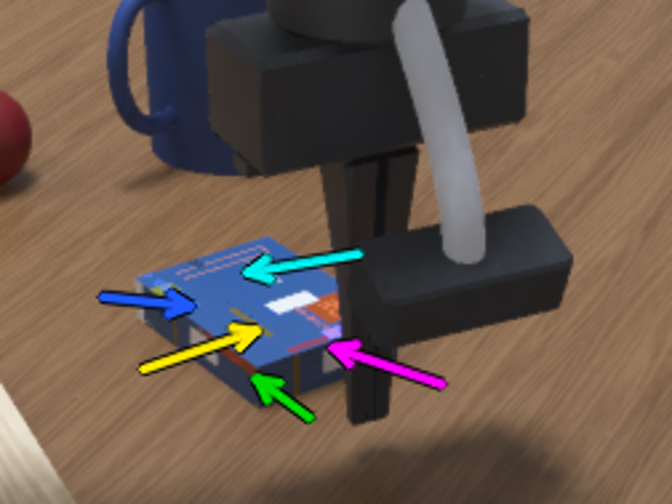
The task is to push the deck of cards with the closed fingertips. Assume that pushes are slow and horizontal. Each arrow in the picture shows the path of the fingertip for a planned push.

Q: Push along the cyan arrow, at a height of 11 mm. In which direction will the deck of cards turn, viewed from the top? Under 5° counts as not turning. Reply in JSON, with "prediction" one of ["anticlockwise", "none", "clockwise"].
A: {"prediction": "anticlockwise"}
